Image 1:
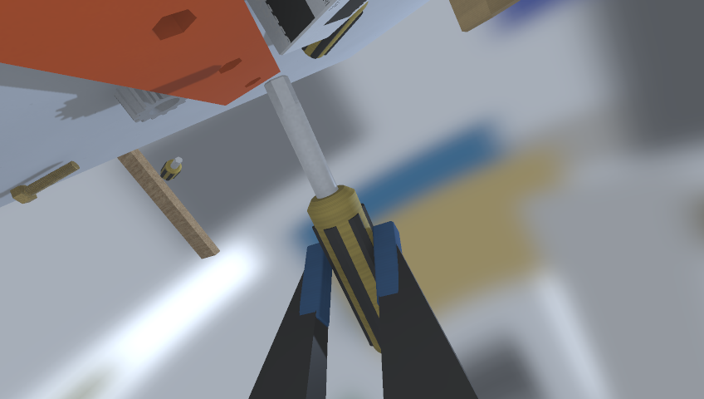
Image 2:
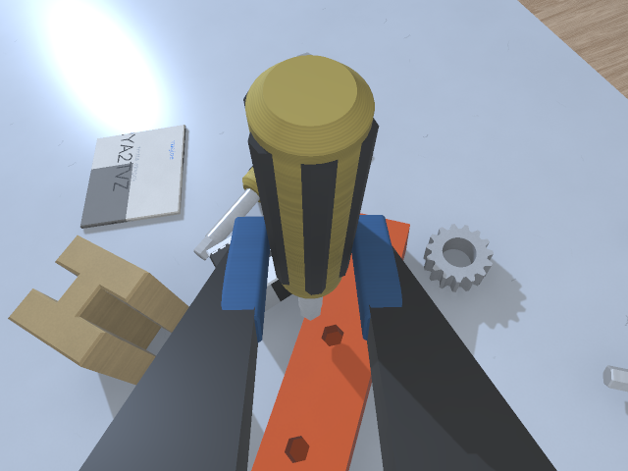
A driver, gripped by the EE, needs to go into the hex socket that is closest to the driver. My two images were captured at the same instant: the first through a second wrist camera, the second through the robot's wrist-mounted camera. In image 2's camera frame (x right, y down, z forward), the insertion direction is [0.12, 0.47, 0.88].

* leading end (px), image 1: (275, 79)
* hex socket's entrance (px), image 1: (229, 66)
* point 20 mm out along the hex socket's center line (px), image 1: (266, 121)
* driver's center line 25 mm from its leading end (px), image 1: (306, 147)
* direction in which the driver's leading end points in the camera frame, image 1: [-0.39, -0.88, -0.28]
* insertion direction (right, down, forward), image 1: [-0.50, -0.82, -0.28]
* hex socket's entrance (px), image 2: (332, 335)
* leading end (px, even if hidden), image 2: (310, 310)
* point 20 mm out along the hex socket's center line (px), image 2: (328, 320)
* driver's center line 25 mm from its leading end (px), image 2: (310, 290)
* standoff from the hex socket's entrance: 9.6 mm
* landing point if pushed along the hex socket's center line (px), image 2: (313, 317)
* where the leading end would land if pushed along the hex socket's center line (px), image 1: (258, 52)

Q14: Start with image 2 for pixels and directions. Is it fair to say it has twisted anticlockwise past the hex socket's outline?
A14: Yes

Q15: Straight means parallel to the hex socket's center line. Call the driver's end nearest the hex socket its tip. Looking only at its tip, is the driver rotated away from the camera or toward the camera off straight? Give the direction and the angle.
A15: Away from the camera, 5°

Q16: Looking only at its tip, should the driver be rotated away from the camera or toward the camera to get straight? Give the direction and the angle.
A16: Toward the camera, 5°

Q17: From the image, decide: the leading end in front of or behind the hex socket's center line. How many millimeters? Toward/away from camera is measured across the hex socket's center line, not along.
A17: 10.0 mm behind

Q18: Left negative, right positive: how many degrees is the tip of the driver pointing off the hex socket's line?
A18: -6°

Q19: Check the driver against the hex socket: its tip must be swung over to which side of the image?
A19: Right

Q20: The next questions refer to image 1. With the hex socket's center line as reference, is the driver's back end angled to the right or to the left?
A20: left

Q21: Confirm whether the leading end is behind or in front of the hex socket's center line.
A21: behind

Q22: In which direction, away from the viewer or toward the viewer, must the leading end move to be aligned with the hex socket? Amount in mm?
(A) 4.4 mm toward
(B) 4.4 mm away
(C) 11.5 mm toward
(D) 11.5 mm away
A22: A
